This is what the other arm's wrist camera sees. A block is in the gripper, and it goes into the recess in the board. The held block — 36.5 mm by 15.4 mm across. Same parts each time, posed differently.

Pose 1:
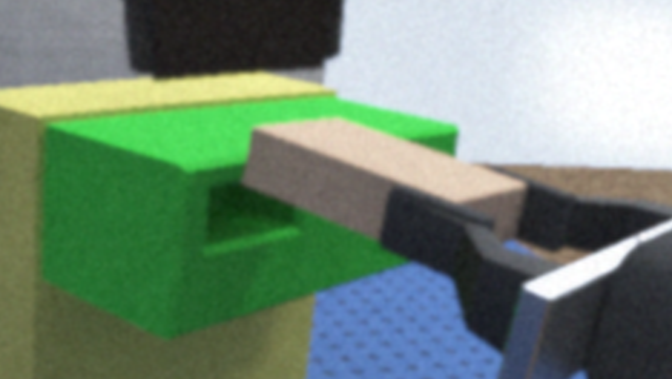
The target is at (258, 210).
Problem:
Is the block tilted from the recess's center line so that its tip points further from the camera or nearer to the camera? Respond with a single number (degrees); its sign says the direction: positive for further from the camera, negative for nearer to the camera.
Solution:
-1
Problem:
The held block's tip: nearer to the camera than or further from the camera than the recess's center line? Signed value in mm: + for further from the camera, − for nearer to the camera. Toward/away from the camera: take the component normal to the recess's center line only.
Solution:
-4.1
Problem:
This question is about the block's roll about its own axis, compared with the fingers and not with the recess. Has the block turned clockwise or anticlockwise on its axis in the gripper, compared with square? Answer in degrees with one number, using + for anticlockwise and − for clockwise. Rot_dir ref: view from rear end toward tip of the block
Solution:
0
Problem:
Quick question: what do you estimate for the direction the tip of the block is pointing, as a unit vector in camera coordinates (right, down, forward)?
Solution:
[-0.70, -0.34, 0.62]

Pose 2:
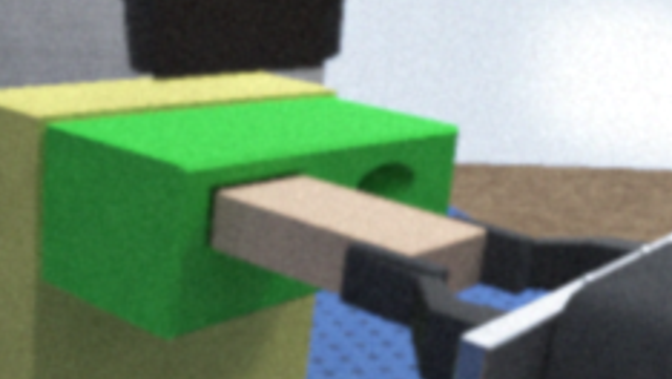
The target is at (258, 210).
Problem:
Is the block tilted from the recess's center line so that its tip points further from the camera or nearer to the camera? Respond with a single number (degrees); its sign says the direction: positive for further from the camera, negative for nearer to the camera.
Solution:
0
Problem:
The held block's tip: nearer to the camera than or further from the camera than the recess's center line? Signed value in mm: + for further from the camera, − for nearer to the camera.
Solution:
0.0
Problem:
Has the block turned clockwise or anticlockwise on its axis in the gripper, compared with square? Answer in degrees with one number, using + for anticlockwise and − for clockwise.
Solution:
0
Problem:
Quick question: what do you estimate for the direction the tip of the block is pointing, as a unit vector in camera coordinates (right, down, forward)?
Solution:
[-0.71, -0.26, 0.65]

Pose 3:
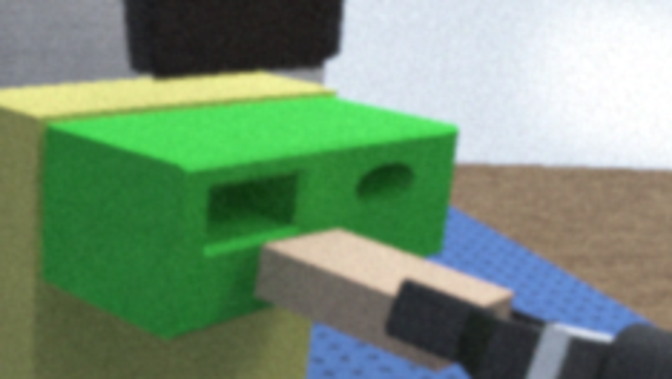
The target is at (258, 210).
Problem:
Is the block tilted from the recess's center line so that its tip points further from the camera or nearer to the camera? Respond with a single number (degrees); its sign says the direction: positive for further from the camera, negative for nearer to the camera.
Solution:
-2
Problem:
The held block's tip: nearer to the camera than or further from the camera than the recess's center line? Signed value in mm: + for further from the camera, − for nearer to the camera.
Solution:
21.3
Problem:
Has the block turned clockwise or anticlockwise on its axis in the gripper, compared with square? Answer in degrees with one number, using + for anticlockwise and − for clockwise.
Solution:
16
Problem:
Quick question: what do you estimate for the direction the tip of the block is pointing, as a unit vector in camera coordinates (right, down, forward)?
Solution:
[-0.72, -0.29, 0.63]

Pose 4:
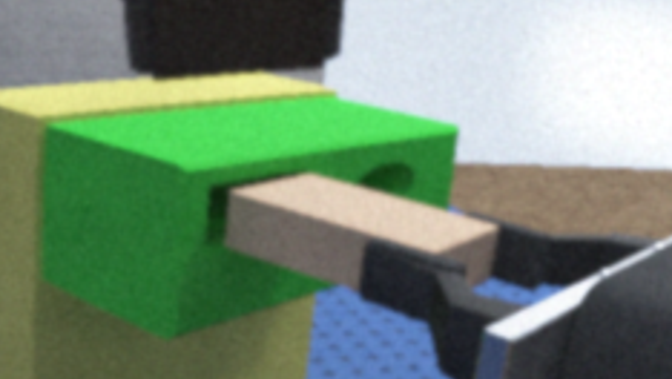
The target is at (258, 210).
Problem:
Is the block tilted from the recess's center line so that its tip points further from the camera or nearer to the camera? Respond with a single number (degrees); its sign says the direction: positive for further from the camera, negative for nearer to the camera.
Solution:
-4
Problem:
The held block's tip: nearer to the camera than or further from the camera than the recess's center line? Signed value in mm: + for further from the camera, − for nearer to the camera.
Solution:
2.2
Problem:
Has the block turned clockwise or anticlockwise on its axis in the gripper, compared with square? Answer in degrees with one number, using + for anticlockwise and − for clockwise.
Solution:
0
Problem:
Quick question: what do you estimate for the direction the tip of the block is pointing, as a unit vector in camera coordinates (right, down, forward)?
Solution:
[-0.76, -0.26, 0.60]

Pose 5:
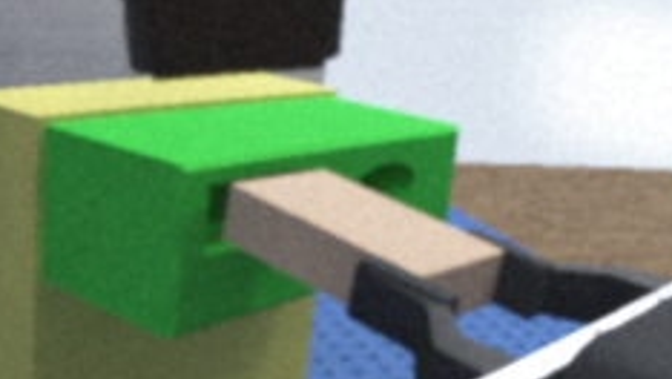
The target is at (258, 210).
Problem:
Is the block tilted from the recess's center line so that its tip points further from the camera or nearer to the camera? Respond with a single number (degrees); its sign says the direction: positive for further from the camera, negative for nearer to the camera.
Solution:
0
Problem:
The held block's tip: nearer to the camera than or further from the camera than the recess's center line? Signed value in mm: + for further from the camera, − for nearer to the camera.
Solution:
-3.5
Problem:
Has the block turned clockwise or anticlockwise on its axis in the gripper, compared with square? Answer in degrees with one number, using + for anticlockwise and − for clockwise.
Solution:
0
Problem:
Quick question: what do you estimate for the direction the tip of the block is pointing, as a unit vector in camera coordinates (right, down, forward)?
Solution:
[-0.67, -0.37, 0.64]
